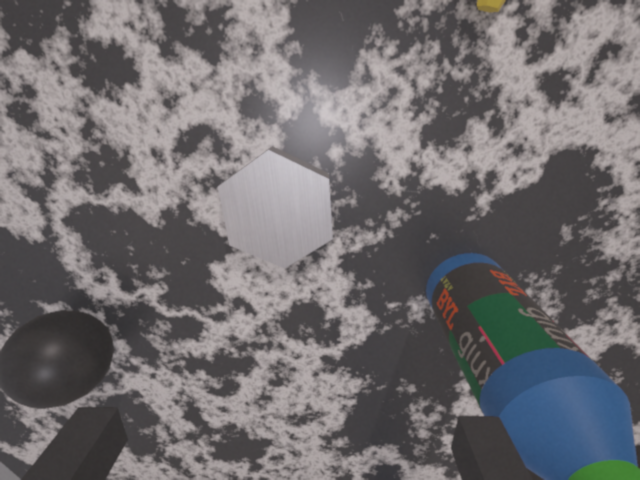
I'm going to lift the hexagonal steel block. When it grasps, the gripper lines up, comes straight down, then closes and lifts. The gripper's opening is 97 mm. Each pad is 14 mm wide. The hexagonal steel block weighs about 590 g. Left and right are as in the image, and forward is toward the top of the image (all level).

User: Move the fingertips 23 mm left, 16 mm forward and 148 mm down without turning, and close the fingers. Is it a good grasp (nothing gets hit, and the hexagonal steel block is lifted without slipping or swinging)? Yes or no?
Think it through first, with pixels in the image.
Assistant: Open fingertips: [205, 209] and [347, 211]
Their height above the table: 10 mm
Way in: clear.
The fingers overlap it by 7 mm from their tips.
Width at the pads: 73 mm
Once gripped, the pads press on it about 5° from head-on.
Weight: about 590 g
Center of mass: [278, 209], 0 mm horizontally from the middle of where it's gripped
The pads can hold that.
Answer: Yes
